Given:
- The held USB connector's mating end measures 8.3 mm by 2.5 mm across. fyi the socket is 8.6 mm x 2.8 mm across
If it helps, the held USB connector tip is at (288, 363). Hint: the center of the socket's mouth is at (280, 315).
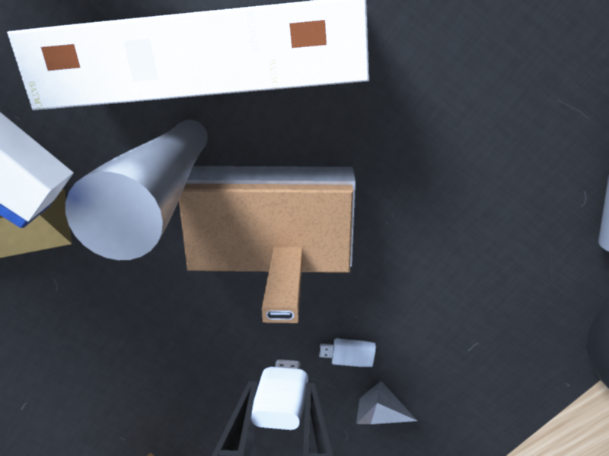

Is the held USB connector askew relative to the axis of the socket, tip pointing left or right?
right
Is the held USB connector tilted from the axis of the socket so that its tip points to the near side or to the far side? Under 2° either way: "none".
far side
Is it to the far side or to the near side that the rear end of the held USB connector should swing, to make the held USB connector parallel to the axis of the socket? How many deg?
6° to the far side
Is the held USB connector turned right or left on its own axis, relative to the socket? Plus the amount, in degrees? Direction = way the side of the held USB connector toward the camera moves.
1° right
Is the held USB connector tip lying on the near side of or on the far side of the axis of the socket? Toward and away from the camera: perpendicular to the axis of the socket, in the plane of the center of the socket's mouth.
far side
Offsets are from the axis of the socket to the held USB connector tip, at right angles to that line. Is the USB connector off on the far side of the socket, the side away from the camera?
Yes
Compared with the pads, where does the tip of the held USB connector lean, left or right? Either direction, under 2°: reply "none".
right
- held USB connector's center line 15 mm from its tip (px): (281, 391)
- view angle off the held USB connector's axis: 35°
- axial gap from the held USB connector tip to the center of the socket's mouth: 0.0062 m
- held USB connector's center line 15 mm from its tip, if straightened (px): (285, 395)
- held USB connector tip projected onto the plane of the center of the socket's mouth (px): (289, 351)
